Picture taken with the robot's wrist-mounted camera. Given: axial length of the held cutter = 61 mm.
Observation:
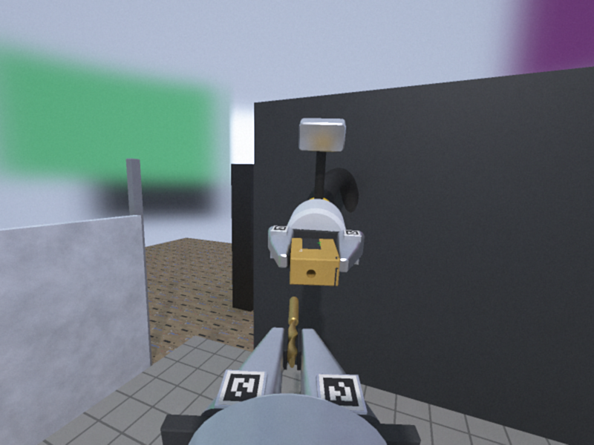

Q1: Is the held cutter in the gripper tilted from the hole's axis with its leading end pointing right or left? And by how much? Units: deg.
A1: 0°

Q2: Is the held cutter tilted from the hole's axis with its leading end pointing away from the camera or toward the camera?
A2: away

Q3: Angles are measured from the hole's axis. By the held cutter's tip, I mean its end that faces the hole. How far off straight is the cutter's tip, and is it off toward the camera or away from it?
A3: 3°, away from the camera

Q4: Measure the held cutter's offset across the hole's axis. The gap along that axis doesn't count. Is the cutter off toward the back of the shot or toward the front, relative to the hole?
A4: Toward the back

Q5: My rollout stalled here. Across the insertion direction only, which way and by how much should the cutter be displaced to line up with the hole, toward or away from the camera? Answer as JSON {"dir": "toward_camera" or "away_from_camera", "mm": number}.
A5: {"dir": "toward_camera", "mm": 3.1}
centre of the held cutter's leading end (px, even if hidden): (294, 300)
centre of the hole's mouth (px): (311, 273)
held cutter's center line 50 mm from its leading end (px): (292, 347)
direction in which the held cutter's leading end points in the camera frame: [0.02, -0.24, 0.97]
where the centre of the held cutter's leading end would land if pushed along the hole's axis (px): (294, 277)
